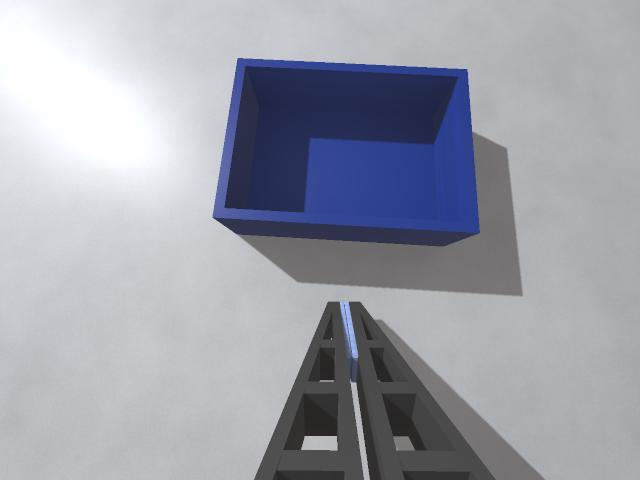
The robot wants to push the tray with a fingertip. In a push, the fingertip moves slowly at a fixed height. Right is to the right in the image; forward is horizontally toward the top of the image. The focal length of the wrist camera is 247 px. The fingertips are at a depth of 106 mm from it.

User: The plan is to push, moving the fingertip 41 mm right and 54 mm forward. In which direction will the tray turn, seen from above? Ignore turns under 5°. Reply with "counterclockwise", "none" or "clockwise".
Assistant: counterclockwise
